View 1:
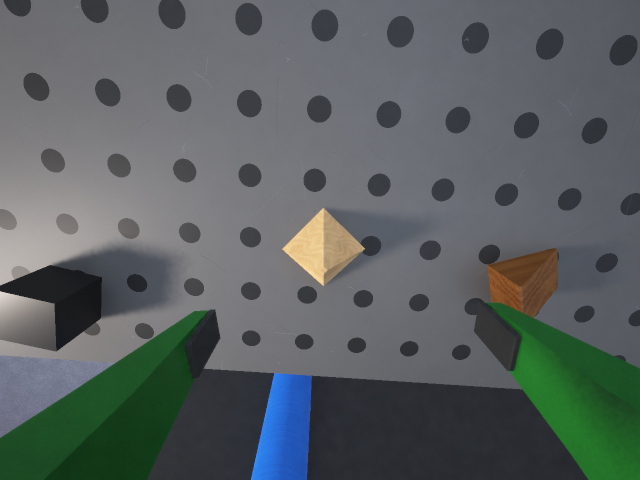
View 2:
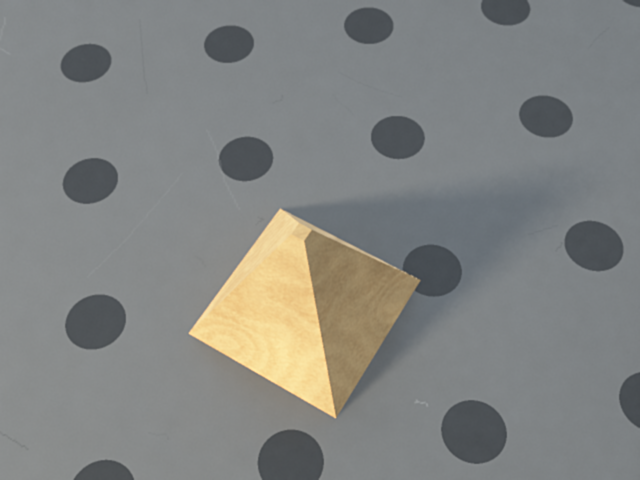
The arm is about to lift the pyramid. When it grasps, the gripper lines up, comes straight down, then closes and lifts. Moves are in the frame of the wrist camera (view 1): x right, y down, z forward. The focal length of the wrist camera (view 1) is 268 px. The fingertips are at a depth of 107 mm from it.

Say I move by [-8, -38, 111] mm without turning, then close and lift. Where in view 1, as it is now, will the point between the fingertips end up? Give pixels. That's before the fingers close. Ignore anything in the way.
[322, 232]

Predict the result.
It slips out of the fingers as they lift.

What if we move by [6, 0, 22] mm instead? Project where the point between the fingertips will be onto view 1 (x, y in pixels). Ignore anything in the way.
[353, 306]

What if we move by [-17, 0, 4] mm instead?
[304, 317]

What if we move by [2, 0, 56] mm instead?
[339, 292]

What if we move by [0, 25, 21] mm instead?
[341, 357]
